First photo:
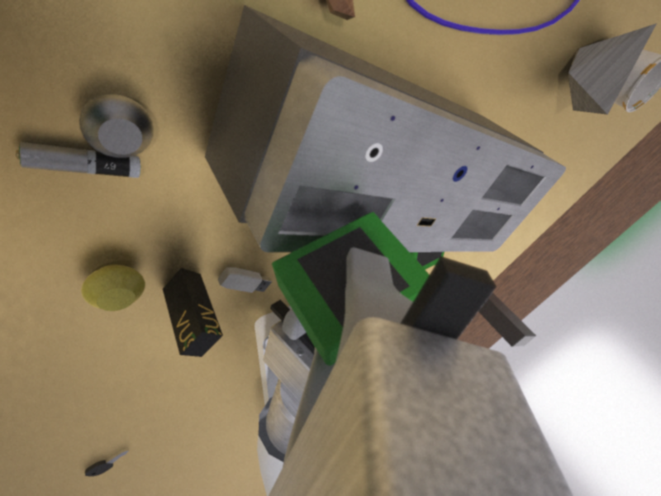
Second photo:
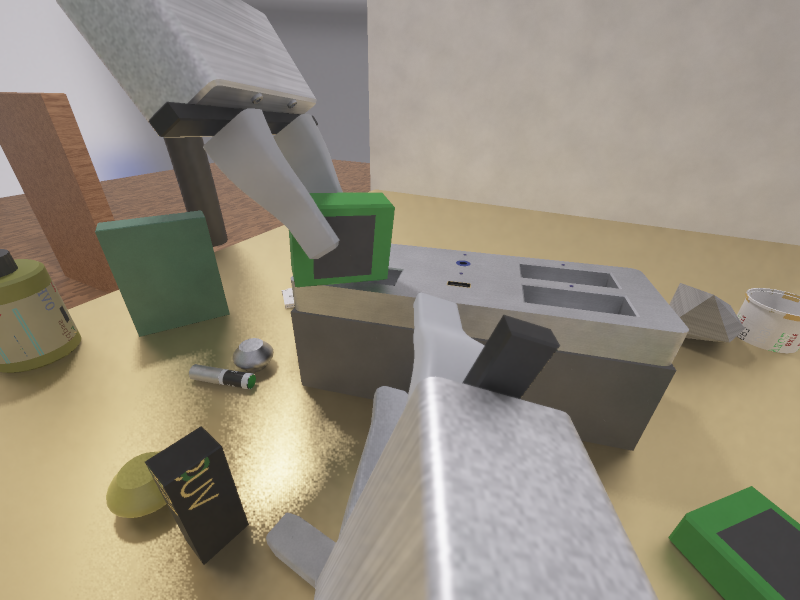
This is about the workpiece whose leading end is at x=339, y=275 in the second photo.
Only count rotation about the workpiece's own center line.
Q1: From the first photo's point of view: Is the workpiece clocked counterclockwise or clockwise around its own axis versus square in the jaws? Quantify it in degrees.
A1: 29° counterclockwise
